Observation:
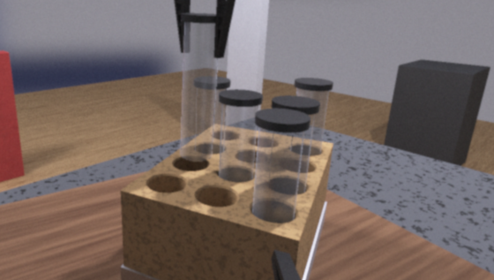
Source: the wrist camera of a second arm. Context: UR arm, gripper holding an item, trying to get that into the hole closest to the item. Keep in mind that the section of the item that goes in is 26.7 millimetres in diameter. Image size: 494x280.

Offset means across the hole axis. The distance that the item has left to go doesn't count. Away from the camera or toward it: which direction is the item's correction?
Toward the camera.
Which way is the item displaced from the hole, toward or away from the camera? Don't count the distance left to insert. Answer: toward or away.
away
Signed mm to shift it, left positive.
4 mm
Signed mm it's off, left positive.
-4 mm
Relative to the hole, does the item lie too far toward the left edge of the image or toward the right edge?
It lies too far toward the right edge.
